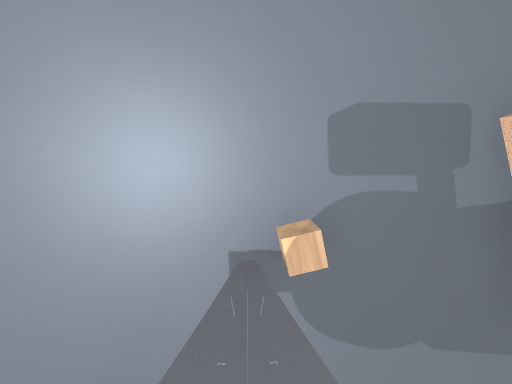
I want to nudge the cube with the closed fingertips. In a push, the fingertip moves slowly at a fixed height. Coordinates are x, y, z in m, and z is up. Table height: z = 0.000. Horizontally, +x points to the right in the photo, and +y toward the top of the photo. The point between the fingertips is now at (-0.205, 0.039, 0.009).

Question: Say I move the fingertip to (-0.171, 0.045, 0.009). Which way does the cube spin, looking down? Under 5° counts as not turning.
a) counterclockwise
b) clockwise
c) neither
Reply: a

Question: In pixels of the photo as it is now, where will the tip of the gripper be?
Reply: (306, 253)
